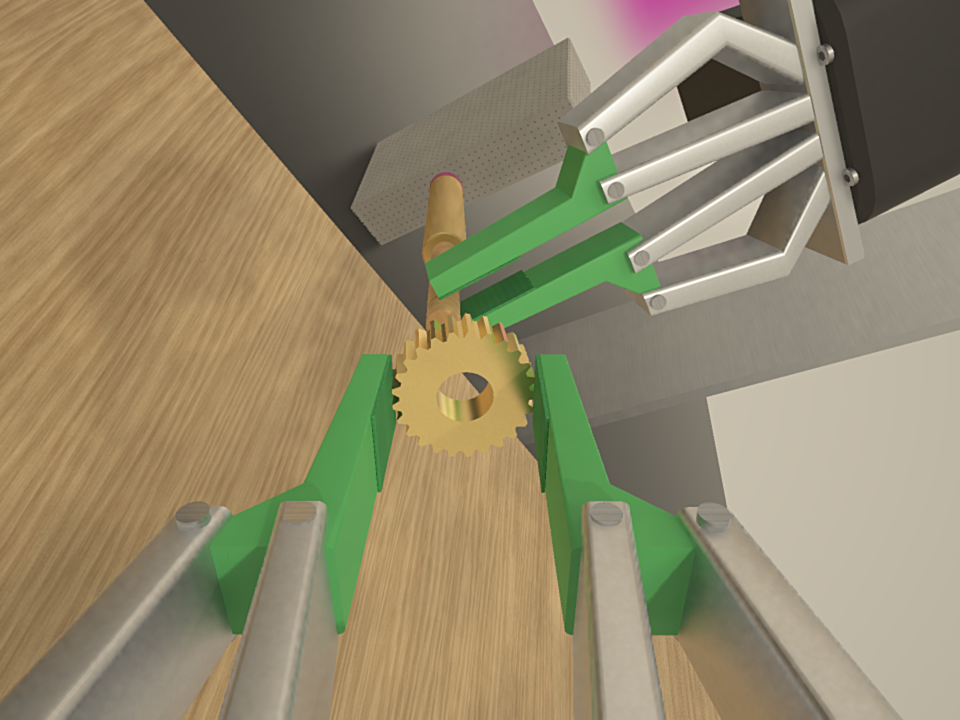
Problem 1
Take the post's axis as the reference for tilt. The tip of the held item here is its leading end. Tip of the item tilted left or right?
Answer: Left
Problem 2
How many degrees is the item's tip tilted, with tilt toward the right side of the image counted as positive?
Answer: -3°
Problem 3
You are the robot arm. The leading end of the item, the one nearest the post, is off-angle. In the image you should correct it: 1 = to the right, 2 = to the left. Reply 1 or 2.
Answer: 1
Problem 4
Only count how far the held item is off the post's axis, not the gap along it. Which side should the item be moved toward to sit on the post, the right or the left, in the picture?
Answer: left
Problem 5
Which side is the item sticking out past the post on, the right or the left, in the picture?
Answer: right
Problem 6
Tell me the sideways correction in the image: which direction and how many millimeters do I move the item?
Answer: Left, 4.7 mm
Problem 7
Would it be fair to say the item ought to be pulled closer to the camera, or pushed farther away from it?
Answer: pushed
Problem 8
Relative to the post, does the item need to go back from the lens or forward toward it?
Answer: Back from the lens, 0.8 mm.
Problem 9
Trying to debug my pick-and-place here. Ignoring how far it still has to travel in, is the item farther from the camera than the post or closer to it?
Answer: Closer
